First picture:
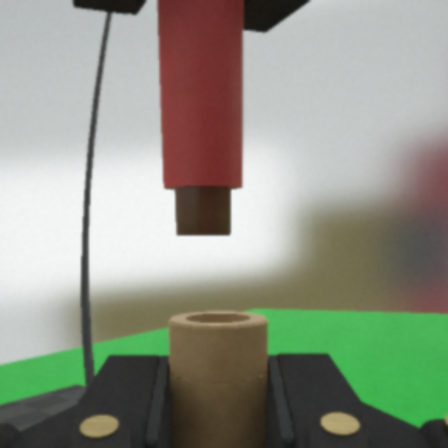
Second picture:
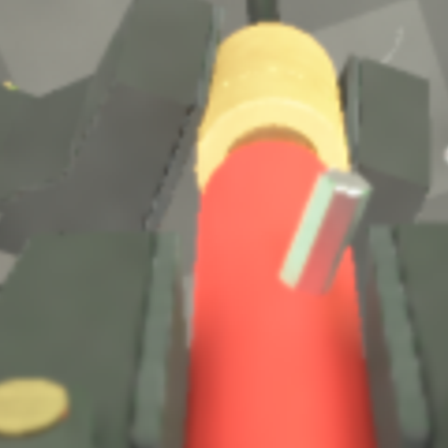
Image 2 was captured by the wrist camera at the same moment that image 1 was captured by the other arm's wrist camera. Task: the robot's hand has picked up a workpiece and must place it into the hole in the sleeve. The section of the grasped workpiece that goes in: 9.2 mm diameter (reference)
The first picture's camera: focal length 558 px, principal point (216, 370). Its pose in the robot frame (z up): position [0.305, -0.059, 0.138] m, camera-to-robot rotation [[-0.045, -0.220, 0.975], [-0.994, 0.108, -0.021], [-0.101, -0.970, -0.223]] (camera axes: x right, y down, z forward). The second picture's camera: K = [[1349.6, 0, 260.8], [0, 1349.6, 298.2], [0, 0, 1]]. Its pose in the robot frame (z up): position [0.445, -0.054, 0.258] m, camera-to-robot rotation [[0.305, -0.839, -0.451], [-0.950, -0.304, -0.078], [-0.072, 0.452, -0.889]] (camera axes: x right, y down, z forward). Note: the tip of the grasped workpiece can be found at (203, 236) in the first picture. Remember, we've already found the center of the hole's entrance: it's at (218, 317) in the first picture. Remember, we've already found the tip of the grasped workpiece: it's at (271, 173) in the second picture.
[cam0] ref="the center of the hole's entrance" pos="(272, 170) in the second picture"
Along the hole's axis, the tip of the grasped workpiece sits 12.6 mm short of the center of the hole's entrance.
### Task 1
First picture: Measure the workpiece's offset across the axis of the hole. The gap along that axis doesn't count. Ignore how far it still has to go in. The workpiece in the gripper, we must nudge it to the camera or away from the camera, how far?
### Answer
To the camera, 5.0 mm.

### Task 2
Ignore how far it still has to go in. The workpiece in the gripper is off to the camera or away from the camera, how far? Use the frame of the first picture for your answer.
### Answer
Away from the camera, 5.0 mm.

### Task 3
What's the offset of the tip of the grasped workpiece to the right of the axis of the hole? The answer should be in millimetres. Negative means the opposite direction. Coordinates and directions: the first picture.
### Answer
-2.2

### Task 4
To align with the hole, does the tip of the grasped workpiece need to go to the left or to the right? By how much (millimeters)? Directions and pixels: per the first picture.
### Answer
Right, 2.2 mm
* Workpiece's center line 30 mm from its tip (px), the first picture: (200, 29)
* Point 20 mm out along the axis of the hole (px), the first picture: (216, 185)
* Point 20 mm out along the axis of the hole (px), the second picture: (275, 260)
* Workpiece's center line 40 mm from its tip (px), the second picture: (278, 415)
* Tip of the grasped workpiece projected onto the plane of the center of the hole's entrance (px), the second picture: (269, 122)
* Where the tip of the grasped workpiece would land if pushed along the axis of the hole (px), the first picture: (204, 313)
